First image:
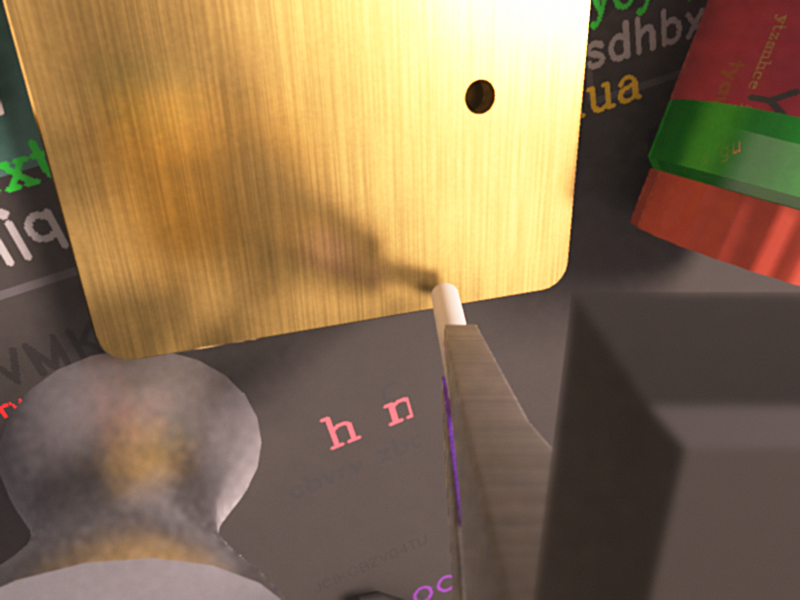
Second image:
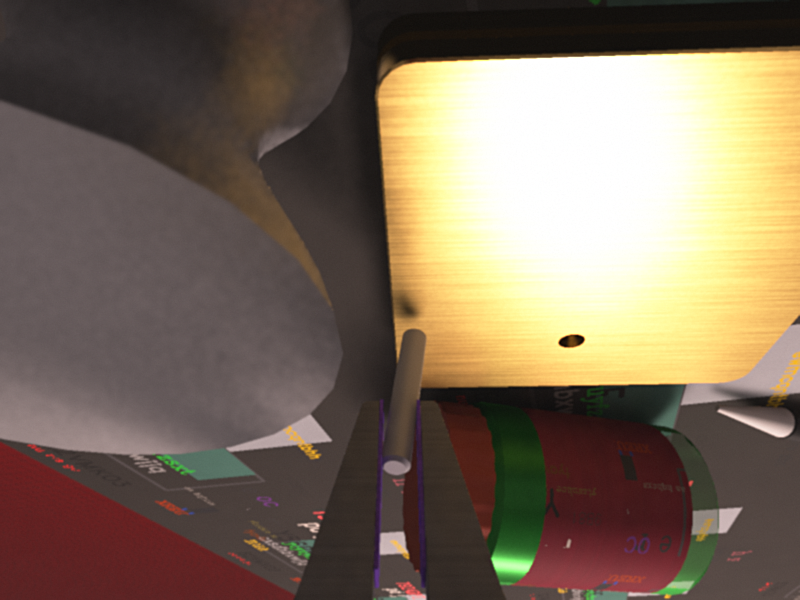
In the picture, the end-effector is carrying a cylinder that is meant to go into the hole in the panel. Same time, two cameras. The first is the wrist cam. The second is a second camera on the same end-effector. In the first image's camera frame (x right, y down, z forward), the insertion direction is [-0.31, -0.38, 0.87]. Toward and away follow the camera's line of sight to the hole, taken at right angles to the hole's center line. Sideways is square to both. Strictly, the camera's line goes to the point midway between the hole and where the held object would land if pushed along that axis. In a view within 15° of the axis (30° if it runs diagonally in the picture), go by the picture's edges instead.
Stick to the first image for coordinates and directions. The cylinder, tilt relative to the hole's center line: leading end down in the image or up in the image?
up
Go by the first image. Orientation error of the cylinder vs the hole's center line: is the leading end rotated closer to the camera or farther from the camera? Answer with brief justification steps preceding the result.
Leading end at (444, 293)
10 mm back along its center line: (450, 320)
If it were straight, that would be at (464, 313)
The difference has a component of 7.5 px closer to the camera
At about 4.61 px/mm, that's 7.5 / 4.61 = 1.6 mm
Its tail end leans asin(1.6 / 10) = 9° that way, so its leading end points farther from the camera
Final answer: farther
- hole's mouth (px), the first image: (480, 96)
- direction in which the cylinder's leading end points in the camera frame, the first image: [-0.04, -0.51, 0.86]
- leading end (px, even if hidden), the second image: (414, 335)
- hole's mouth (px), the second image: (571, 341)
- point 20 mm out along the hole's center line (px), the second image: (587, 420)
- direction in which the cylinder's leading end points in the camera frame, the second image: [0.12, -0.61, 0.78]
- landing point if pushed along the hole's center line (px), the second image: (414, 323)
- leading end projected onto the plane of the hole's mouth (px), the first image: (438, 287)
